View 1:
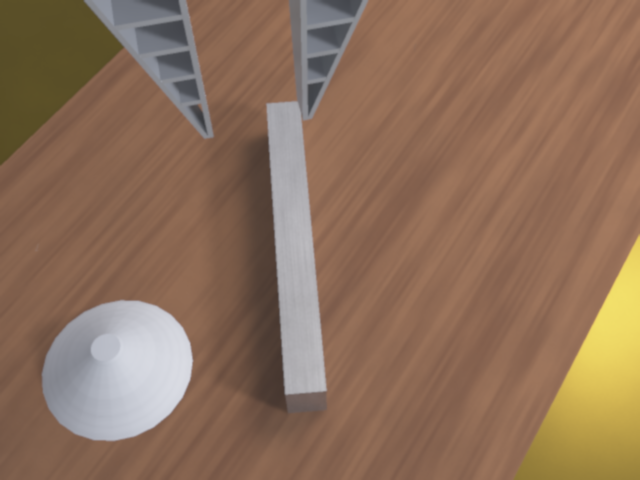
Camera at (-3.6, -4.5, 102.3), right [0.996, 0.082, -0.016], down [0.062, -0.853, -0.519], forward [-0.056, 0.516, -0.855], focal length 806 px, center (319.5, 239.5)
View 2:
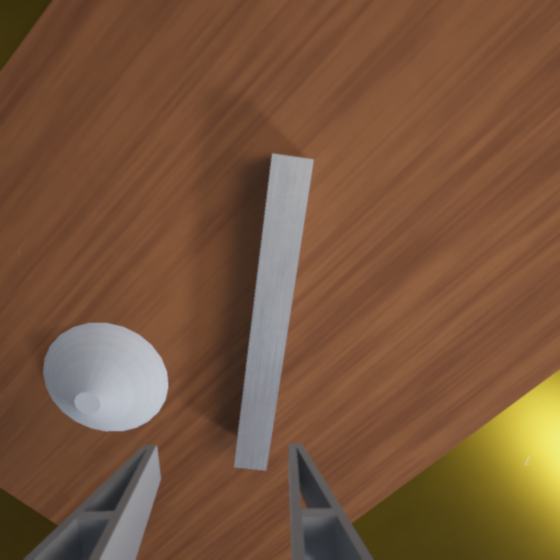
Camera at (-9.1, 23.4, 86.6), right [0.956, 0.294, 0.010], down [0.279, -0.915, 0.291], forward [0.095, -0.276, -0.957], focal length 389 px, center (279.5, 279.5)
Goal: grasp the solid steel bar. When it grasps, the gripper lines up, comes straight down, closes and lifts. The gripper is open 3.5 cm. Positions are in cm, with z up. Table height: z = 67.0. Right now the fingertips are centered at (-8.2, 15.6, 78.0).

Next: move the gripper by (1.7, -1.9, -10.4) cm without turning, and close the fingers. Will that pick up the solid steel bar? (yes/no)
yes

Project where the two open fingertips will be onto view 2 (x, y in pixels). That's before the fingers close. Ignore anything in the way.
(236, 355) and (301, 354)

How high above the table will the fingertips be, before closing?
0.6 cm

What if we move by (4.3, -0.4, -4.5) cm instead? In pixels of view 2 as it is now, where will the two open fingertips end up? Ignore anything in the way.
(296, 410) and (385, 409)

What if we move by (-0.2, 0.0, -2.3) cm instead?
(172, 408) and (279, 407)

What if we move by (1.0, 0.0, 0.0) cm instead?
(195, 470) and (324, 469)

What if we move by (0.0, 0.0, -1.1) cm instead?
(169, 435) and (287, 434)

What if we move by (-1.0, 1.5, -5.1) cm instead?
(179, 327) and (271, 327)

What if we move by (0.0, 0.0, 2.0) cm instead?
(132, 530) and (291, 528)

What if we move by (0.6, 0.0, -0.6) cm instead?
(184, 451) and (306, 450)
